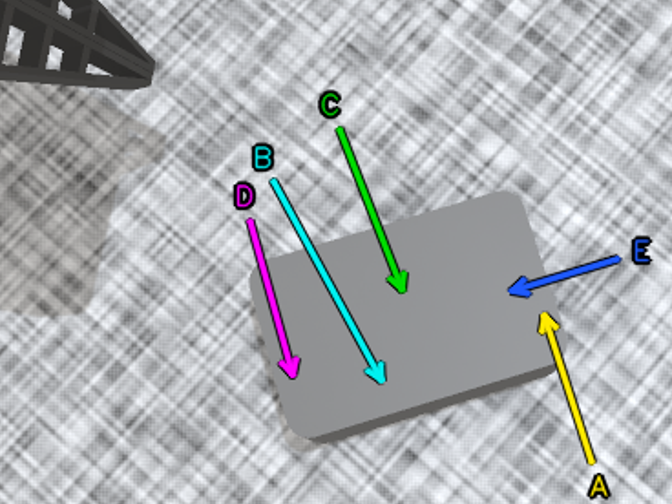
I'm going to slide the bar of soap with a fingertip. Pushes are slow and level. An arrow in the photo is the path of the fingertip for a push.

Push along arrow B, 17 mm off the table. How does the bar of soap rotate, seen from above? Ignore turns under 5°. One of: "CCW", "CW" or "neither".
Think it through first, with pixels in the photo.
The push goes from (273, 181) to (381, 380).
In the photo, it goes mostly down.
The center of mass is at (411, 320).
The push's line passes left of the center of mass.
Pushing down, left of the center of mass, turns it counterclockwise.
Answer: CCW
